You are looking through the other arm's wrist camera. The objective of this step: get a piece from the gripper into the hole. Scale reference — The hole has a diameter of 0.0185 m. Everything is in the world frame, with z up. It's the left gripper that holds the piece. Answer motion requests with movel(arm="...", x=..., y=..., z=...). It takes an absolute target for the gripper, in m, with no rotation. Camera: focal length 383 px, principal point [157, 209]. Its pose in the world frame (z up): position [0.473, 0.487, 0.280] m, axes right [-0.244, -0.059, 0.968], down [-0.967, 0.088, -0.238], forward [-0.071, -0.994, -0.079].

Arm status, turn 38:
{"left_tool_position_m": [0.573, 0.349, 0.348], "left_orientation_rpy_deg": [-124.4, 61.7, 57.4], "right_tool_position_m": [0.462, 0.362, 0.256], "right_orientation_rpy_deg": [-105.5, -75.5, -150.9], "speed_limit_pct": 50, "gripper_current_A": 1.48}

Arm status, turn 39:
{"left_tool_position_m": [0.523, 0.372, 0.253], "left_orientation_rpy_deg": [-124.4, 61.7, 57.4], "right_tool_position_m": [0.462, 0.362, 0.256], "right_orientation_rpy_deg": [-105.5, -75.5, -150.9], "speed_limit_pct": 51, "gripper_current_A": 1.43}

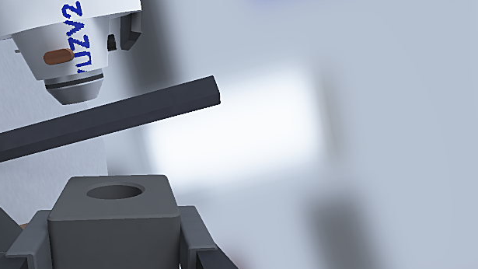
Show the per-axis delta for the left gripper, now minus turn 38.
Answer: [-0.050, 0.023, -0.095]
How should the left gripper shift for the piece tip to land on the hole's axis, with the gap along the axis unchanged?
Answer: movel(arm="left", x=0.520, y=0.375, z=0.263)
